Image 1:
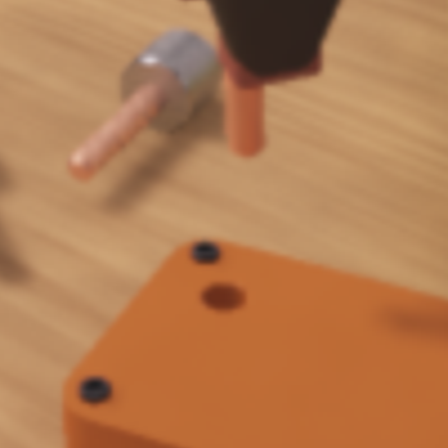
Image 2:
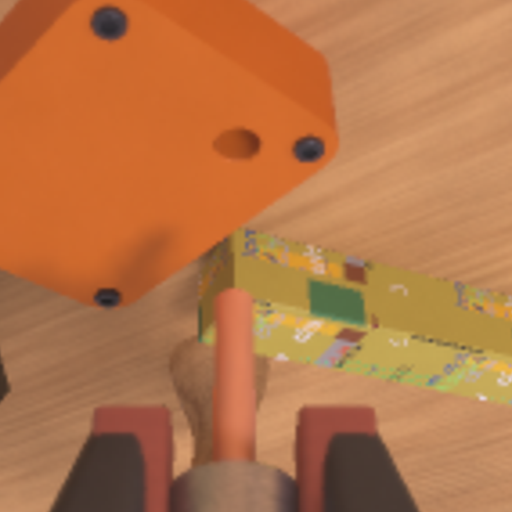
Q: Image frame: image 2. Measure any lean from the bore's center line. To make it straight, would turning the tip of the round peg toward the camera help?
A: Yes
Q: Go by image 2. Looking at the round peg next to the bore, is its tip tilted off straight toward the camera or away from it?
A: Its tip is tilted off away from the camera.
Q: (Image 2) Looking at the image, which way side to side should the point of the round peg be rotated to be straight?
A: Left
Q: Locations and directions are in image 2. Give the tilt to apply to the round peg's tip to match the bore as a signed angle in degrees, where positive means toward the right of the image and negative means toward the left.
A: -2°
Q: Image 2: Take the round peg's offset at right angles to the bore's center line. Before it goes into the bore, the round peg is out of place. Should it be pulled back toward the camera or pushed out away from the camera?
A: Pulled back
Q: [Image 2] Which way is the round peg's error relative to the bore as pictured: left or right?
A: Left
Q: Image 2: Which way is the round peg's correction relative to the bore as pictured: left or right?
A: Right
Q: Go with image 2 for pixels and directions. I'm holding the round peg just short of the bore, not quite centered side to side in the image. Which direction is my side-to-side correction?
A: Rightward.
